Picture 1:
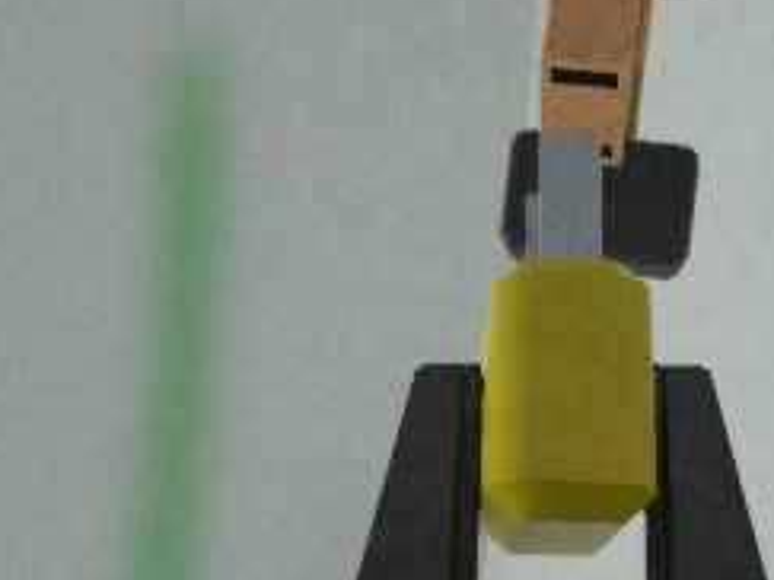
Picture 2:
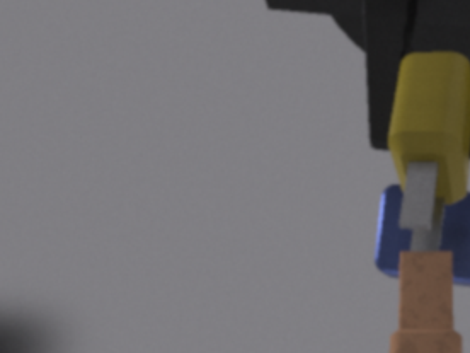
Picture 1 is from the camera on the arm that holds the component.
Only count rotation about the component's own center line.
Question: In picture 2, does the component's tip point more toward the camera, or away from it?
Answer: Toward
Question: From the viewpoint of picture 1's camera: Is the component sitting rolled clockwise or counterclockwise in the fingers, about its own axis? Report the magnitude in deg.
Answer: Clockwise, 8 deg
